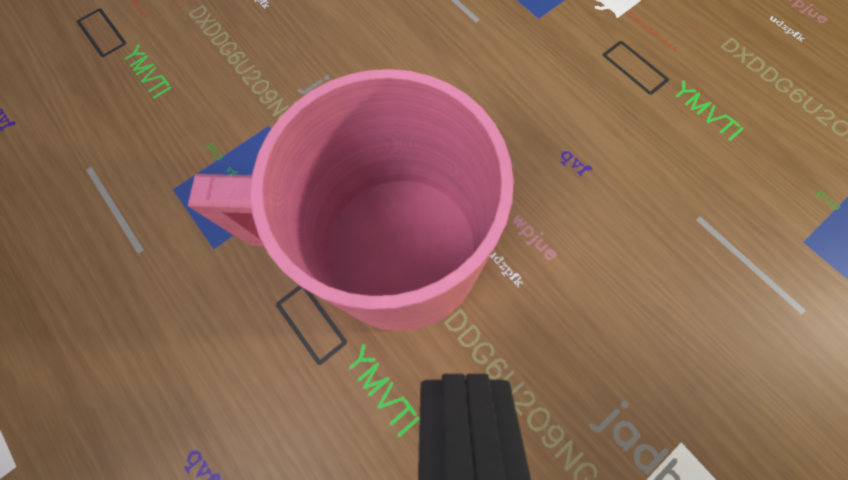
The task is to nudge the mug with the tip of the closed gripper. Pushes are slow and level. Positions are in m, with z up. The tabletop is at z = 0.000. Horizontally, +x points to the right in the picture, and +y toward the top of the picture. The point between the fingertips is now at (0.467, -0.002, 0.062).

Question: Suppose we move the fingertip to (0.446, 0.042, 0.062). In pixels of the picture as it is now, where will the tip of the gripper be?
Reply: (397, 252)

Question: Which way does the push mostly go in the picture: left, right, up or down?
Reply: up

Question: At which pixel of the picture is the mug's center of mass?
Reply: (381, 227)

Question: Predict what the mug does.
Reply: It slides along with almost no turn.

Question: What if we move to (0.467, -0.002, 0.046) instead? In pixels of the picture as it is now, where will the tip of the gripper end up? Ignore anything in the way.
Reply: (460, 389)

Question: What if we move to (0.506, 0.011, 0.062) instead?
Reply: (588, 347)
